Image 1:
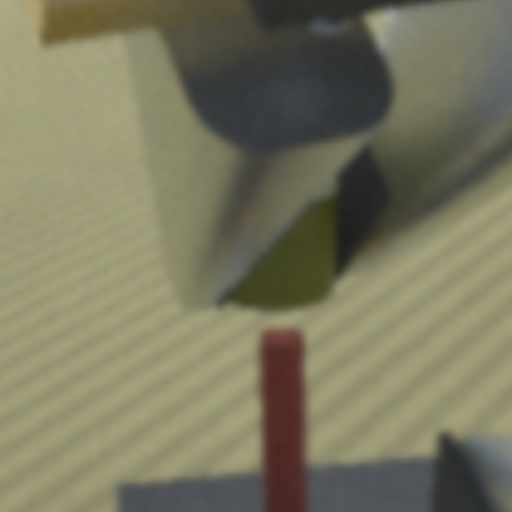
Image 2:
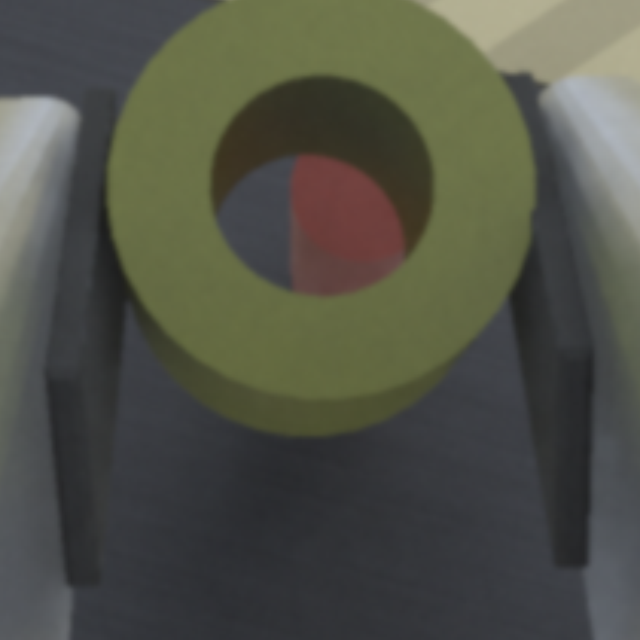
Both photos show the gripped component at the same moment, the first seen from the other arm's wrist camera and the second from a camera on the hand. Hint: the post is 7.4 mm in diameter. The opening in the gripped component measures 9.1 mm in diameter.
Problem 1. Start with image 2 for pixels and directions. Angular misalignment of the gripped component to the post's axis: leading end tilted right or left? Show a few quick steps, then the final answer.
Leading end at [307, 250]
10 mm back along its center line: [316, 210]
If it were straight, that would be at [308, 211]
The difference has a component of 8.2 px right
At about 23.59 px/mm, that's 8.2 / 23.59 = 0.3 mm
Its tail end leans asin(0.3 / 10) = 2° that way, so its leading end points left
Final answer: left
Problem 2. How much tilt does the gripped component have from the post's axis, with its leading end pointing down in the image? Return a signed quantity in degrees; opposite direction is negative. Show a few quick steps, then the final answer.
Leading end at [307, 250]
10 mm back along its center line: [316, 210]
If it were straight, that would be at [308, 211]
The difference has a component of 0.6 px up in the image
At about 23.22 px/mm, that's 0.6 / 23.22 = 0.0 mm
Its tail end leans asin(0.0 / 10) = 0° that way
Final answer: 0
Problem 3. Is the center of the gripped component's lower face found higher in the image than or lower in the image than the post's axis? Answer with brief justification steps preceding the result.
Leading end at [307, 250], post at [362, 189]
Gap along the axis ≈ 9.5 mm
Pushed straight on, it lands at [306, 282]
Its miss has a component of 92.4 px down in the image
Scale that way ≈ 19.51 px/mm
Offset = 92.4 / 19.51 = 4.7 mm
Final answer: lower
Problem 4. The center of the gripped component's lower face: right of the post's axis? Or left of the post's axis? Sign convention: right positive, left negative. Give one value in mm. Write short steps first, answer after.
Leading end at [307, 250], post at [362, 189]
Gap along the axis ≈ 9.5 mm
Pushed straight on, it lands at [306, 282]
Its miss has a component of 56.5 px left
Scale that way ≈ 19.77 px/mm
Offset = 56.5 / 19.77 = 2.9 mm
Final answer: -2.9
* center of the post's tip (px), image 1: [281, 335]
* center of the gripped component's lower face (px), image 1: [275, 291]
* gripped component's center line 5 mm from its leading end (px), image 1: [275, 258]
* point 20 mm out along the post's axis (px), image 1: [278, 209]
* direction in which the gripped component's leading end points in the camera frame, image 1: [0.05, 0.89, 0.46]
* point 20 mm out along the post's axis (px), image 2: [375, 99]
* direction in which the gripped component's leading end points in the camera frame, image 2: [-0.04, 0.24, 0.97]
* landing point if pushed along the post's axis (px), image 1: [276, 350]
